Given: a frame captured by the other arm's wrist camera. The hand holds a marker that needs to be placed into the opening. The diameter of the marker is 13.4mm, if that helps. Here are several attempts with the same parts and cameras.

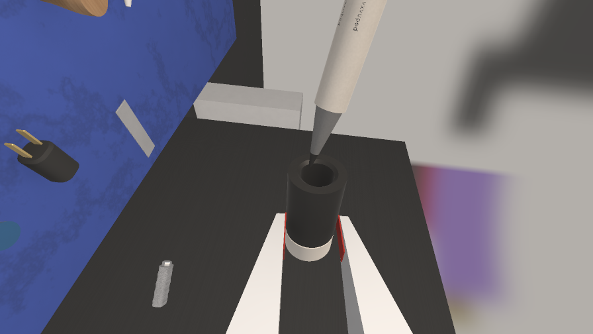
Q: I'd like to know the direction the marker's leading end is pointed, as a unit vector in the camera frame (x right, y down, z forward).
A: [-0.25, 0.82, 0.51]

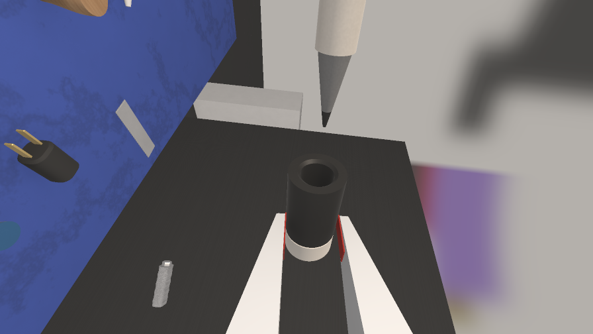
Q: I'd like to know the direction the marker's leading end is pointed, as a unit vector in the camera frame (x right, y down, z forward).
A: [-0.05, 0.75, 0.66]

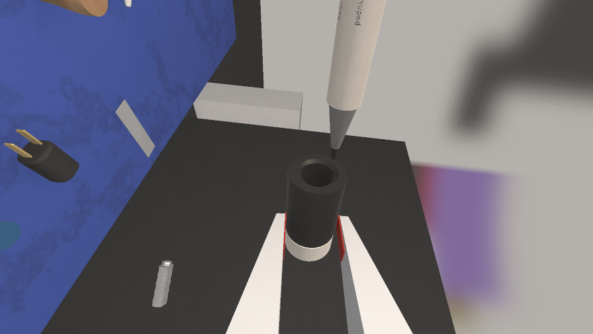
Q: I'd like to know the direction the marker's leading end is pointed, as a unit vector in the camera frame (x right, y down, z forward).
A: [-0.04, 0.73, 0.69]

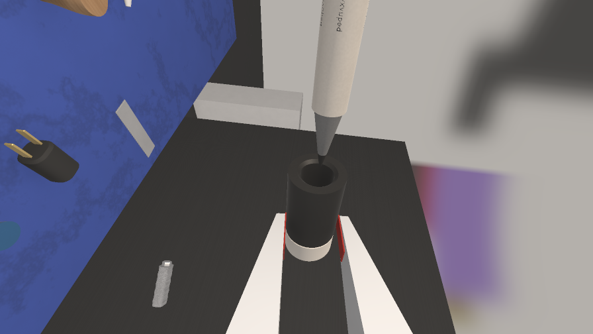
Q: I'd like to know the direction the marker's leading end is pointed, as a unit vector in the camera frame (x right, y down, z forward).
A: [-0.05, 0.74, 0.67]

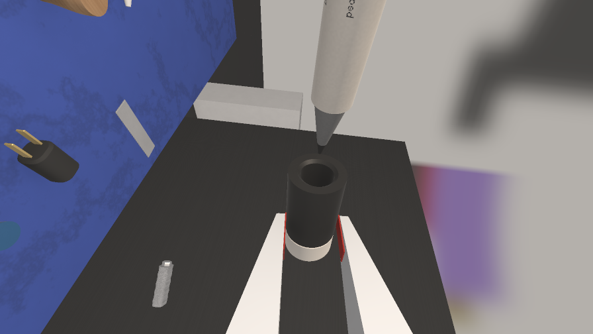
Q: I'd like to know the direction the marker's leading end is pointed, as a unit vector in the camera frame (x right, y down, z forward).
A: [-0.06, 0.54, 0.84]

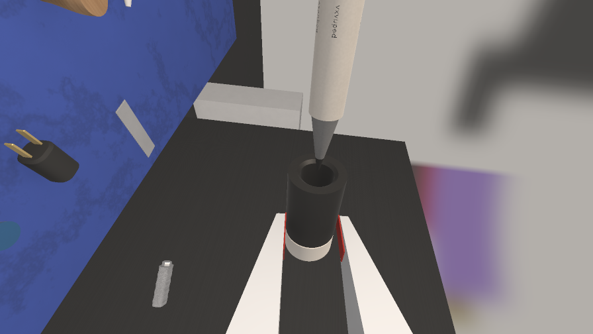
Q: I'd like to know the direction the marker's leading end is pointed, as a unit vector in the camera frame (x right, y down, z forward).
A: [-0.05, 0.75, 0.66]

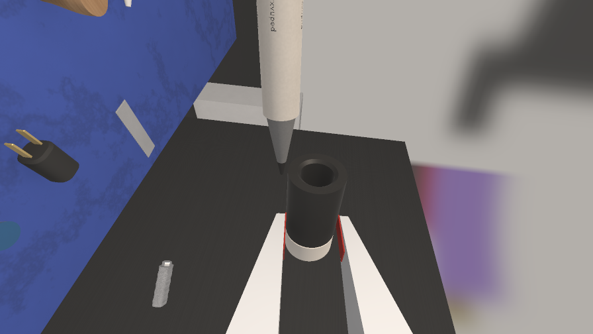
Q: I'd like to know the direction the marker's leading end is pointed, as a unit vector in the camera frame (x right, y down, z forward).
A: [-0.03, 0.79, 0.62]

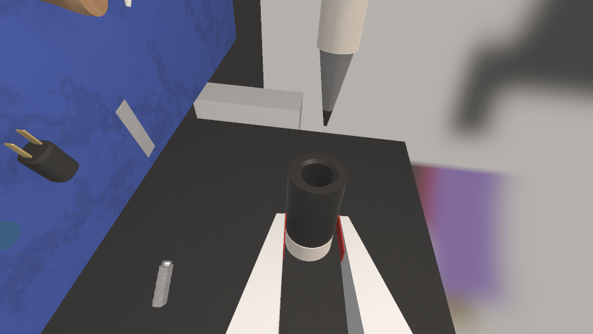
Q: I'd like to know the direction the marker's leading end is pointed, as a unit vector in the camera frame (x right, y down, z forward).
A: [-0.06, 0.75, 0.66]
